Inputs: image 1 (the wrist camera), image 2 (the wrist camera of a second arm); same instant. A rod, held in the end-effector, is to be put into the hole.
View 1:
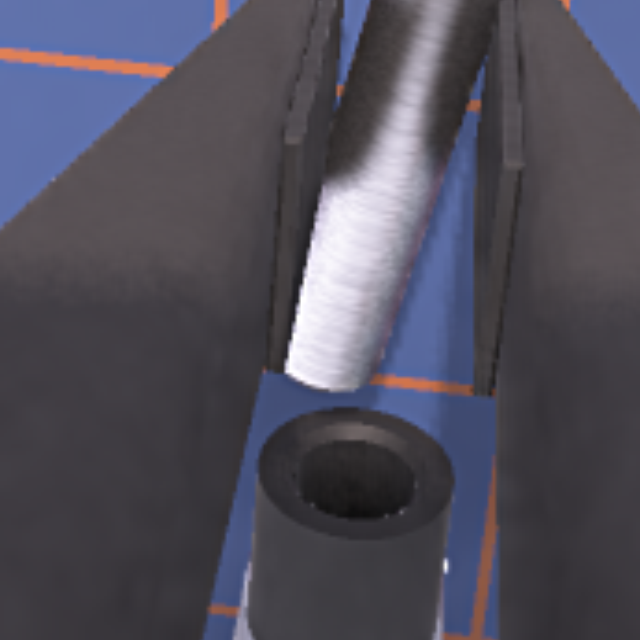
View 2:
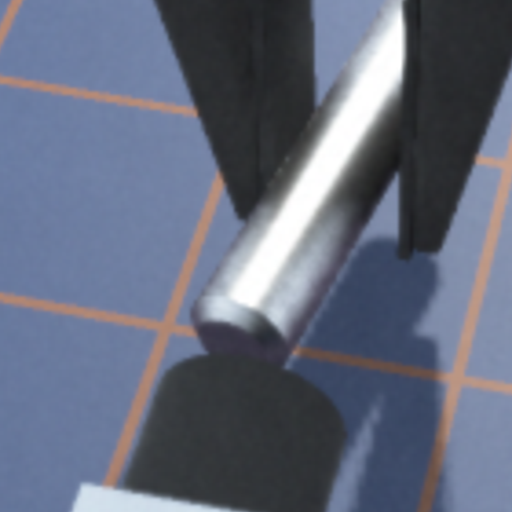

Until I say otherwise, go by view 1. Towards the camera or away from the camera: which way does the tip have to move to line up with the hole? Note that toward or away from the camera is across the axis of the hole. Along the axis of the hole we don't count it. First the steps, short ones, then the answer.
View 1: tip at (318, 365), hole at (356, 469)
View 2: tip at (232, 347), hole at (251, 417)
Let g be the gap along the axis, d the offset away from view 1's camera, and s the offset to the right in view 1
s ≈ -3.9 mm
In view 1 it looks 7.6 mm out along the axis: 0.78 g + 0.62 d + 0.01 s = 7.6
In view 2 it looks 5.2 mm out along the axis: 0.82 g - 0.56 d + 0.12 s = 5.2
Solving: g = 8.2 mm, d = 1.9 mm
Final answer: towards
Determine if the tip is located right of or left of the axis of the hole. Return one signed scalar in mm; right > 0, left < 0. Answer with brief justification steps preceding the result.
Tip at (318, 365), hole at (356, 469)
Gap along the axis ≈ 8.2 mm
Pushed straight in, it lands at (310, 449)
Its miss has a component of 47.3 px left
Scale that way ≈ 12.2 px/mm
Offset = 47.3 / 12.2 = 3.9 mm
Final answer: -3.9
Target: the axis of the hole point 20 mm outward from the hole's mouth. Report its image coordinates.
(377, 255)
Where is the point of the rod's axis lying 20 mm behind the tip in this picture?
(386, 154)
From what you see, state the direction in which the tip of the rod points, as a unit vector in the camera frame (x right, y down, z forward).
[-0.27, 0.91, 0.33]
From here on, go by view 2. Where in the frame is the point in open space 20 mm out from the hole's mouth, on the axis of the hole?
(308, 239)
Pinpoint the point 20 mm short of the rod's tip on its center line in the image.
(327, 189)
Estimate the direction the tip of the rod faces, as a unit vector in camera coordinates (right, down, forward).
[-0.39, 0.79, -0.47]
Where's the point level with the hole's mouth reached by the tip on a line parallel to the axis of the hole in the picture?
(207, 422)
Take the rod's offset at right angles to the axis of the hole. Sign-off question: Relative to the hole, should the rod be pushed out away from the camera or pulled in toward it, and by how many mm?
In toward the camera, 2.7 mm
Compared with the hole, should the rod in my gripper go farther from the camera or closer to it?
It should go closer to the camera.
